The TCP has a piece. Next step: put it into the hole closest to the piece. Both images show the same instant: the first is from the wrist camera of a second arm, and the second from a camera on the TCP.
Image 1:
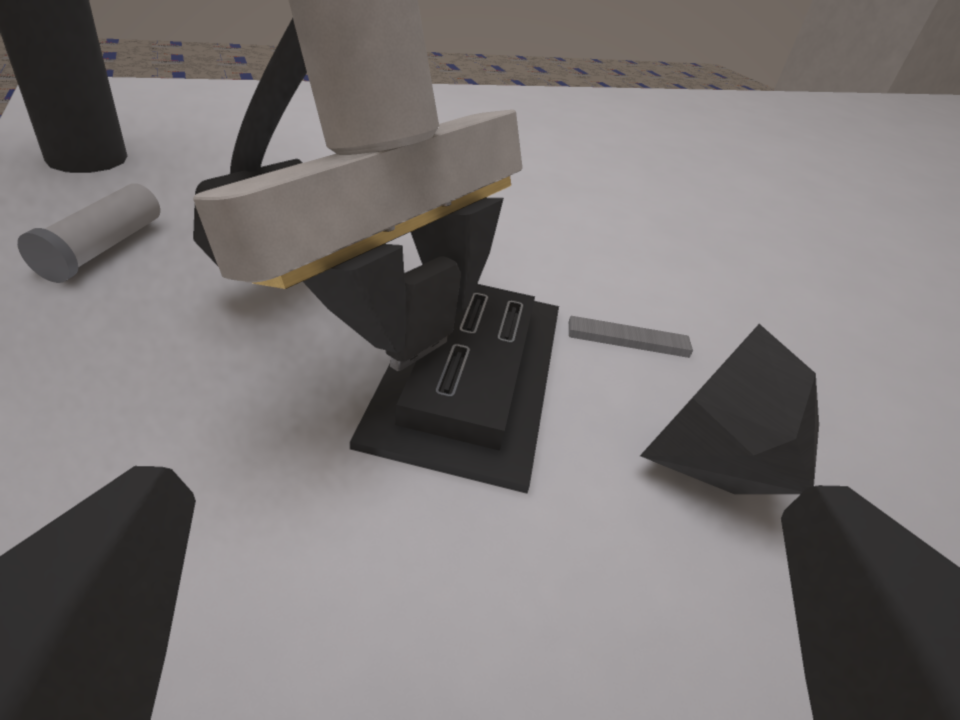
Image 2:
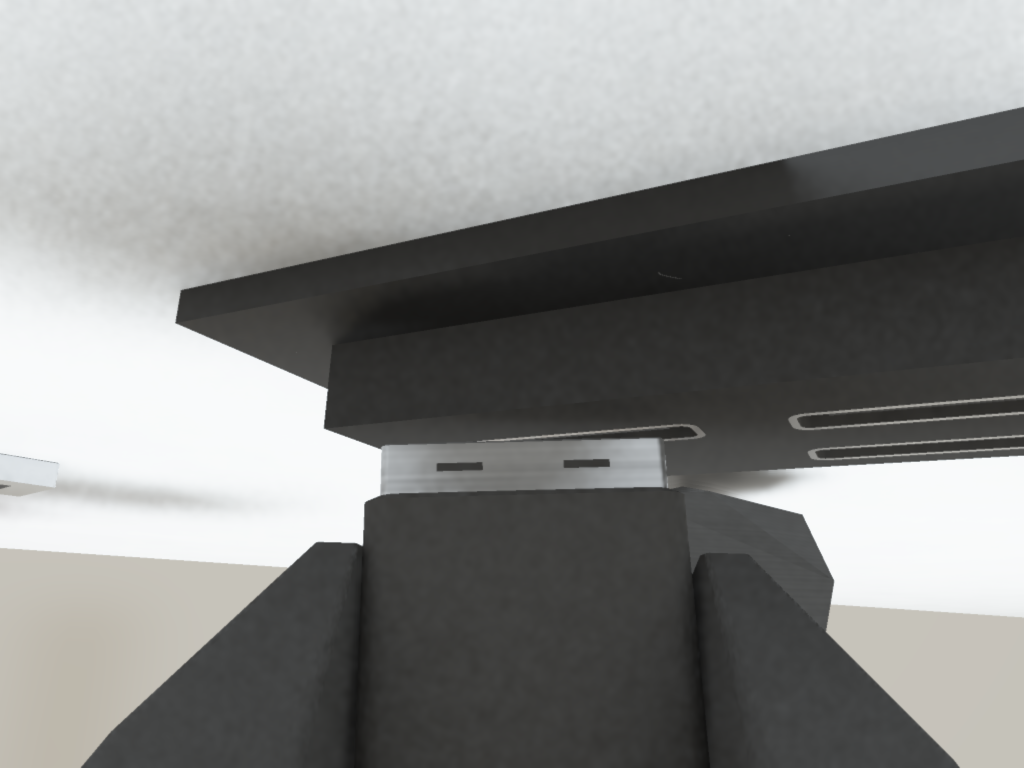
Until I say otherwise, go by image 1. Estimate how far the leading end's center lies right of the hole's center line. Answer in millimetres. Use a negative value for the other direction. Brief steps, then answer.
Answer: Leading end at [419, 353], hole at [453, 368]
Gap along the axis ≈ 4.5 mm
Pushed straight in, it lands at [418, 360]
Its miss has a component of 35.5 px left
Scale that way ≈ 2.17 px/mm
Offset = 35.5 / 2.17 = 16.4 mm
Answer: -16.4
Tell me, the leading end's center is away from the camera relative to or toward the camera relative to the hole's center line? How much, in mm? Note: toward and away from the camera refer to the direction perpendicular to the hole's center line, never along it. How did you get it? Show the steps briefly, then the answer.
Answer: Image 1: leading end at [419, 353], hole at [453, 368]
Image 2: leading end at [522, 446], hole at [573, 440]
Let g be the gap along the axis, d the offset away from image 1's camera, and s the offset to the right in image 1
s ≈ -16.4 mm
In image 1 it looks 4.9 mm out along the axis: 0.76 g + 0.65 d + 0.03 s = 4.9
In image 2 it looks 0.8 mm out along the axis: 0.97 g - 0.13 d + 0.2 s = 0.8
Solving: g = 4.6 mm, d = 2.9 mm
Answer: 2.9 mm away
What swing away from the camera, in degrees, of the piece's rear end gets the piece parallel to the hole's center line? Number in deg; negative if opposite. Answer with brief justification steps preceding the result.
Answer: If it were straight, the piece would be seen about 50° from end-on
It's seen about 54° from end-on
Its rear end leans 54 - 50 = 4° away from the camera, so its leading end points toward the camera
Answer: -4
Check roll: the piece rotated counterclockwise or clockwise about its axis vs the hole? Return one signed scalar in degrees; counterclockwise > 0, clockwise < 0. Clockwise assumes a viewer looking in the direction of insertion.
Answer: -25
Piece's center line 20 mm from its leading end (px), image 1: [423, 316]
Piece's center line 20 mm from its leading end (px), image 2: [527, 614]
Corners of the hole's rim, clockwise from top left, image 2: [457, 444], [688, 425], [700, 436], [478, 453]
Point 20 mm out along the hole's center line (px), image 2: [572, 584]
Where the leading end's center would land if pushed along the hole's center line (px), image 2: [523, 410]
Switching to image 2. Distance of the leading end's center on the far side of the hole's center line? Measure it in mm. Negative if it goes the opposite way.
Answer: -15.2
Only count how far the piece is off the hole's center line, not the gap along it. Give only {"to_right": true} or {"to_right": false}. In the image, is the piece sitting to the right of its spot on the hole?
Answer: {"to_right": false}
